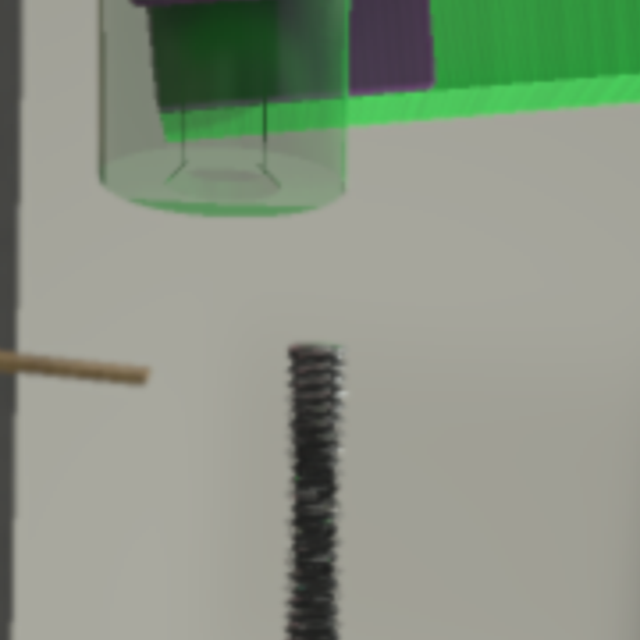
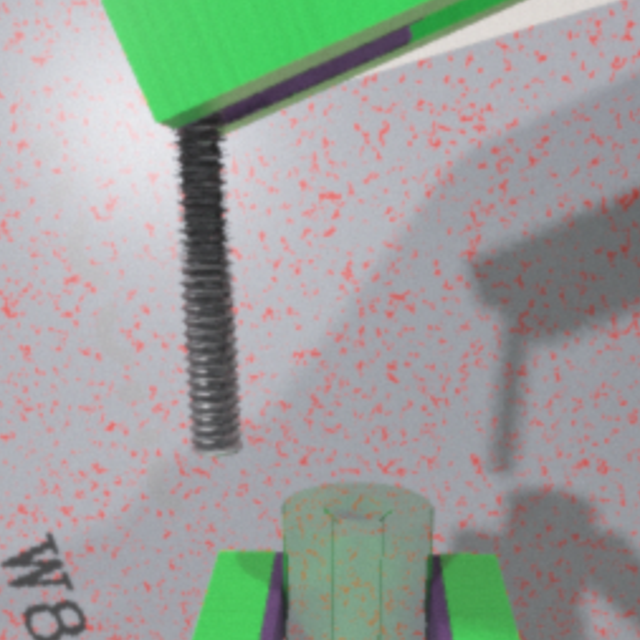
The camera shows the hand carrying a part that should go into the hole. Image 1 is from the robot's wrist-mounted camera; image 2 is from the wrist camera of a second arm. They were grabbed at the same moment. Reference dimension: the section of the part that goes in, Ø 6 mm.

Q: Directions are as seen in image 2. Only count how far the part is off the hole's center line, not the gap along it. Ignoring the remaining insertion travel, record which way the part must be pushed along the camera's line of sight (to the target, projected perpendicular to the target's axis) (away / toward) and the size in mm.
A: Away, 7.0 mm
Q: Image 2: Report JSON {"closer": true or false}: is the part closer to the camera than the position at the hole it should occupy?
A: {"closer": true}
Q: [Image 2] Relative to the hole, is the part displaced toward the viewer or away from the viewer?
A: Toward the viewer
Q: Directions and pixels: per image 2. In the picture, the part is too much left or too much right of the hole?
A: Too much left
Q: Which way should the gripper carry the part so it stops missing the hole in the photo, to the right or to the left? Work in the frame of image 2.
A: It should carry it to the right.
